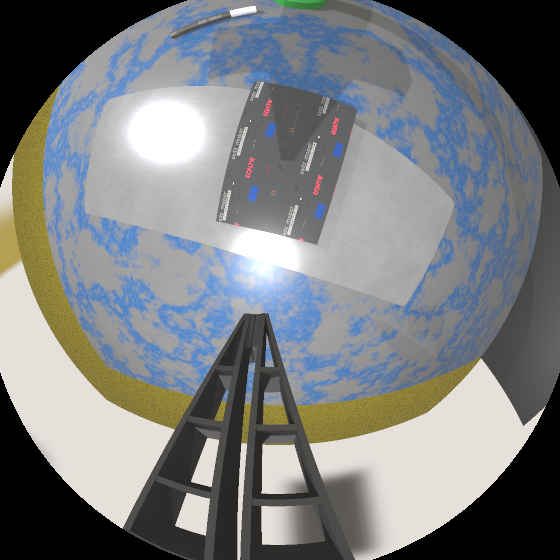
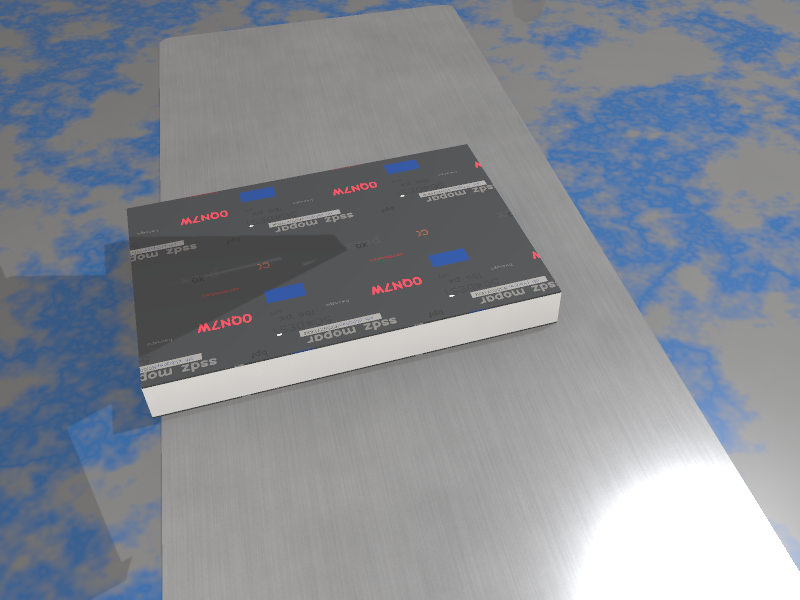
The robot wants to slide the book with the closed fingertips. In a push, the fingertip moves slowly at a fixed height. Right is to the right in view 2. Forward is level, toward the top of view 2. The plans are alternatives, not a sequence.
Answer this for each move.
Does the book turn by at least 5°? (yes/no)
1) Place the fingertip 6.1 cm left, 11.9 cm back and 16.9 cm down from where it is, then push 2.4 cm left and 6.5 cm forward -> no
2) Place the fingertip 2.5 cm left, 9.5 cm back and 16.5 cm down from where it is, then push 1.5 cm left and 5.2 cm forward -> yes
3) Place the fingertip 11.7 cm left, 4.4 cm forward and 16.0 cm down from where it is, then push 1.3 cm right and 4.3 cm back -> no
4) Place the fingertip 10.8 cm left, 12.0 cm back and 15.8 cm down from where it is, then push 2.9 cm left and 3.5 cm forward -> yes
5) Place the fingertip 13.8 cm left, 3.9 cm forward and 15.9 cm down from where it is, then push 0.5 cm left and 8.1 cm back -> yes
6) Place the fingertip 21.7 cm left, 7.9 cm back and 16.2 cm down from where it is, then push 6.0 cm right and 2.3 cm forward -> no
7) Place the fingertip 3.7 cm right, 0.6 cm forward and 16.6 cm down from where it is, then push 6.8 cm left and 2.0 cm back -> no
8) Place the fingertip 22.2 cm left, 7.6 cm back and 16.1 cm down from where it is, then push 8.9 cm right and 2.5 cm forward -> no
